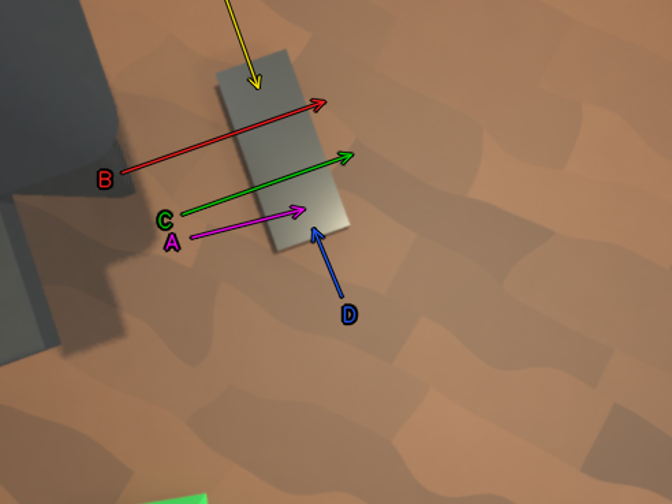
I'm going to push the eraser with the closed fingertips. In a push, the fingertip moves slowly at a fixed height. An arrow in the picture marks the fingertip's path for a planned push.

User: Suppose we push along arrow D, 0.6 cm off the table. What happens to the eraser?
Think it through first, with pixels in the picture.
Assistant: The push goes from (341, 296) to (313, 229).
In the picture, it goes mostly up.
The center of mass is at (283, 153).
The push's line passes through the center of mass.
Pushing up, through the center of mass, slides it with almost no turn.
Answer: It slides along with almost no turn.
